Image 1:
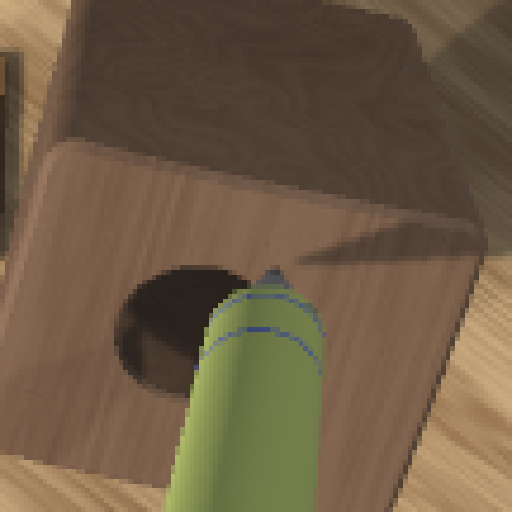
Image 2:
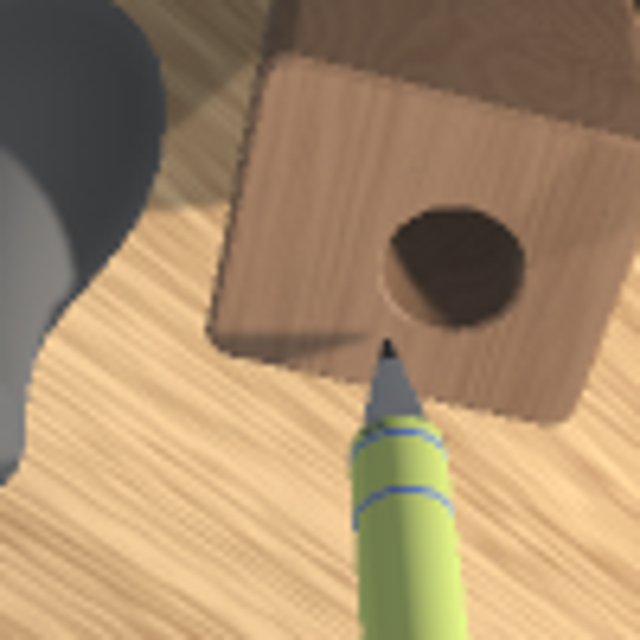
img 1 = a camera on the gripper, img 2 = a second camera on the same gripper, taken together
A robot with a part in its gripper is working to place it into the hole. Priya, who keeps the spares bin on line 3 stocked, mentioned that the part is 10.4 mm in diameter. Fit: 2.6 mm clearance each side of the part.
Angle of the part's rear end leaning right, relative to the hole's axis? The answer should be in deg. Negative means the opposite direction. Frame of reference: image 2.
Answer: 5
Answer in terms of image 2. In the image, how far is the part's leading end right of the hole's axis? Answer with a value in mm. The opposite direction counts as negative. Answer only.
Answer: -7.0
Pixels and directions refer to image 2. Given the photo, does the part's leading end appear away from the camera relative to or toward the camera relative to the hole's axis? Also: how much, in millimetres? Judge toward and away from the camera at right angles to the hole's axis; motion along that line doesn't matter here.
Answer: 8.3 mm away
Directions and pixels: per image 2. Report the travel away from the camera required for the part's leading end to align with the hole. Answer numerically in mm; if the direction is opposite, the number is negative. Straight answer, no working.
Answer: -8.3
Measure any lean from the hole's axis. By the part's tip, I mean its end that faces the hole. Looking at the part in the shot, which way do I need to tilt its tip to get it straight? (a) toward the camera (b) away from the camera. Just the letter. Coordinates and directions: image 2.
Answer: b
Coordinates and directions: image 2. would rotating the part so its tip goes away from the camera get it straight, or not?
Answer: yes
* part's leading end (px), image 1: (275, 272)
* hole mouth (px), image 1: (199, 336)
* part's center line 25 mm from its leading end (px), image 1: (261, 369)
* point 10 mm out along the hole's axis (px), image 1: (199, 385)
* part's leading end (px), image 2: (386, 342)
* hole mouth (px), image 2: (451, 271)
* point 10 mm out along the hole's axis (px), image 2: (451, 320)
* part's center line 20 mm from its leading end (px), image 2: (398, 466)
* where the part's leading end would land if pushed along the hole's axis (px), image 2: (387, 333)
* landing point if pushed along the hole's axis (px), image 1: (274, 264)
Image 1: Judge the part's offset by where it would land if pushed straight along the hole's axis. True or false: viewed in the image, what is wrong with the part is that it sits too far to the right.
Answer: True
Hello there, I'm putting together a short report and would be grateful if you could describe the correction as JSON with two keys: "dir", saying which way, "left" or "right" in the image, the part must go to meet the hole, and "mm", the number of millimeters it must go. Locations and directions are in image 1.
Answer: {"dir": "left", "mm": 7.6}
